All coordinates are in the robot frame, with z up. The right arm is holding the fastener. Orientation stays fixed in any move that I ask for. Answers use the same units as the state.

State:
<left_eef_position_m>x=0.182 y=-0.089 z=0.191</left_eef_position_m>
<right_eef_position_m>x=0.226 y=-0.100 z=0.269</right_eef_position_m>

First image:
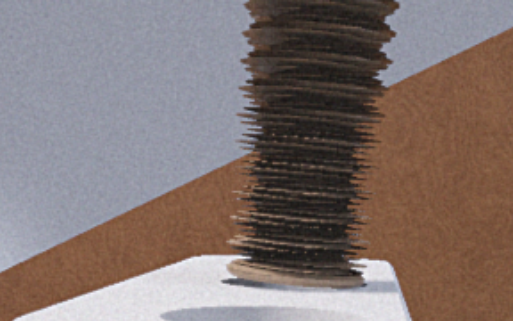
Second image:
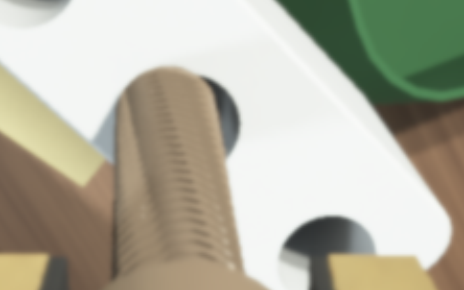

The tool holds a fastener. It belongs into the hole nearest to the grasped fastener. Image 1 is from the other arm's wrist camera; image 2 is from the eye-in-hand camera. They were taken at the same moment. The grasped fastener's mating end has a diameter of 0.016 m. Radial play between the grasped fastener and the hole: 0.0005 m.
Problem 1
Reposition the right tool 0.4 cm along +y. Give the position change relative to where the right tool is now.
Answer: x=0.000 y=0.004 z=0.000
